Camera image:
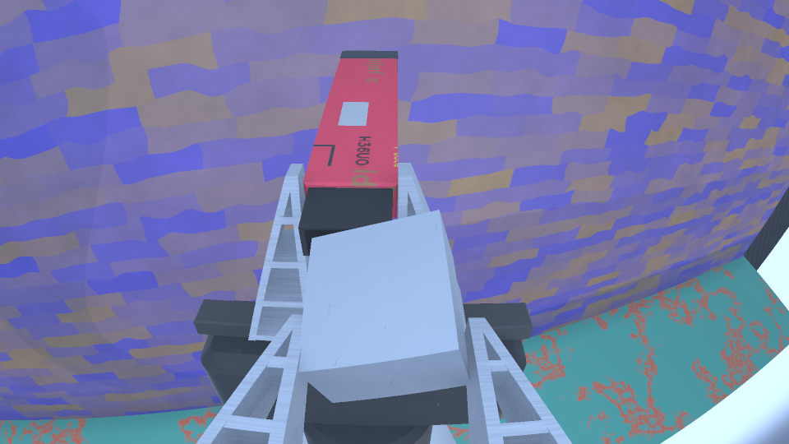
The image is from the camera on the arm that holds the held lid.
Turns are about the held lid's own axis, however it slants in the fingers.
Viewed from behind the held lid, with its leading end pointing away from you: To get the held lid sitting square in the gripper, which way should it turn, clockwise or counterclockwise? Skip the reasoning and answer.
Clockwise

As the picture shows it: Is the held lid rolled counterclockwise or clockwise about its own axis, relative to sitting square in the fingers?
Counterclockwise

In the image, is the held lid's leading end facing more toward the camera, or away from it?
Away

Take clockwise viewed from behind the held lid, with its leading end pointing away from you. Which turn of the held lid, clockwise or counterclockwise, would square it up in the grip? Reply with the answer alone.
Clockwise

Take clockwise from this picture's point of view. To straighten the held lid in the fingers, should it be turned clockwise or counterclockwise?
Clockwise
